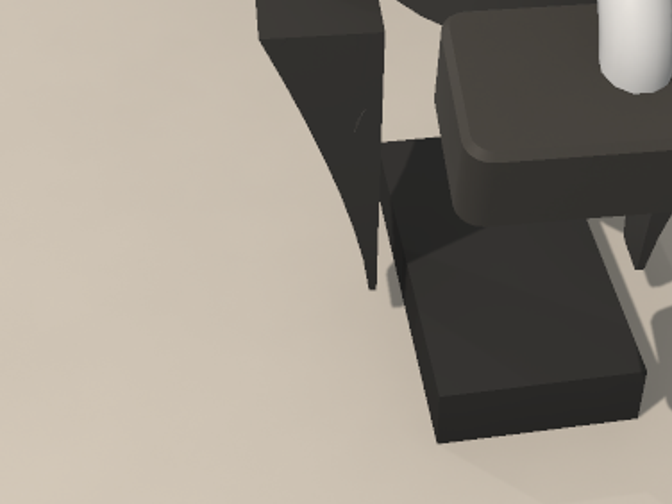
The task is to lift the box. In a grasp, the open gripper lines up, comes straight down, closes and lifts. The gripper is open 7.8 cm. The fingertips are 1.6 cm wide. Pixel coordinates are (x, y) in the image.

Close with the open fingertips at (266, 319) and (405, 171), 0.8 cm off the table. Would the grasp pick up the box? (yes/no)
no
